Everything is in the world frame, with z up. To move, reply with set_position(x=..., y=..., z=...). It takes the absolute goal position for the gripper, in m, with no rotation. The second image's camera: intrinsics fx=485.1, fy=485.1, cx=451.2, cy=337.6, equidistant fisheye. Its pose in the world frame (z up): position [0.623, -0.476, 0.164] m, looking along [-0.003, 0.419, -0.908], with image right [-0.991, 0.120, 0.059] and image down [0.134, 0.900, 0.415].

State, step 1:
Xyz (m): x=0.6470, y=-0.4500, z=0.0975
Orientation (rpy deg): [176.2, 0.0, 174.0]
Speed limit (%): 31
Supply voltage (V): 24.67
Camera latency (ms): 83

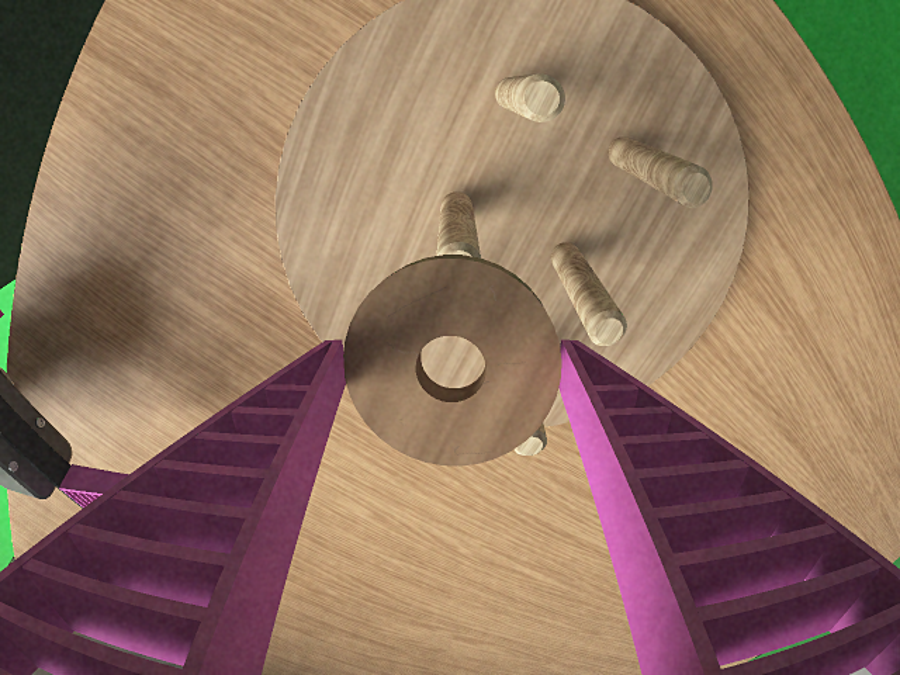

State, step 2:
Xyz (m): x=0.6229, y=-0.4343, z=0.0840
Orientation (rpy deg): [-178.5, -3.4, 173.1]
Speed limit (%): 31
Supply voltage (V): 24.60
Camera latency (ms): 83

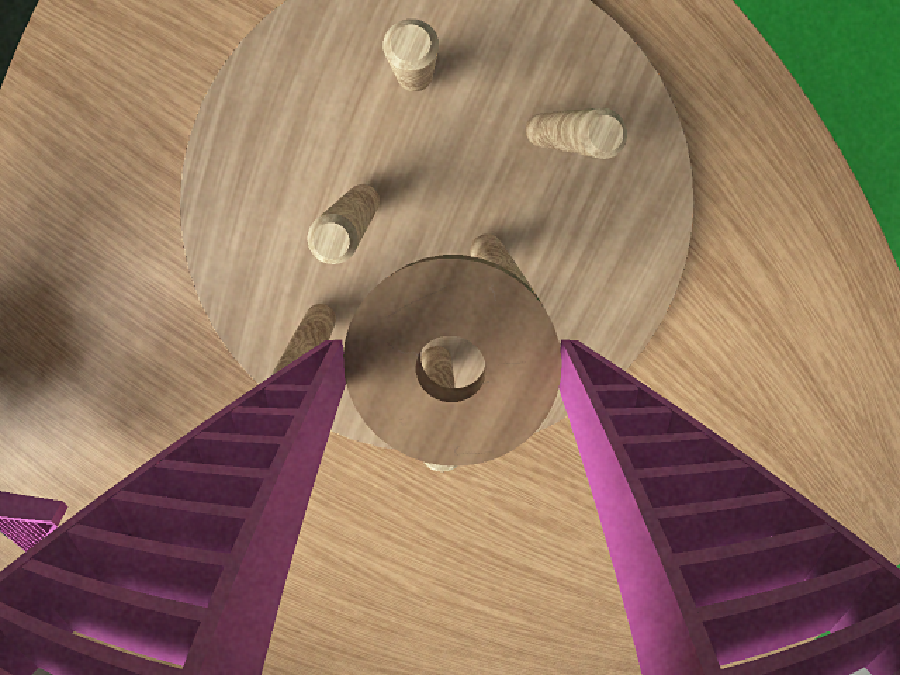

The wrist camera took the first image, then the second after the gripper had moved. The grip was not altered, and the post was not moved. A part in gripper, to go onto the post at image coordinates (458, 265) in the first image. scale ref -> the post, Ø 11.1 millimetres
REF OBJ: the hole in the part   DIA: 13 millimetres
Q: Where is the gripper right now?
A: x=0.6229, y=-0.4343, z=0.0840
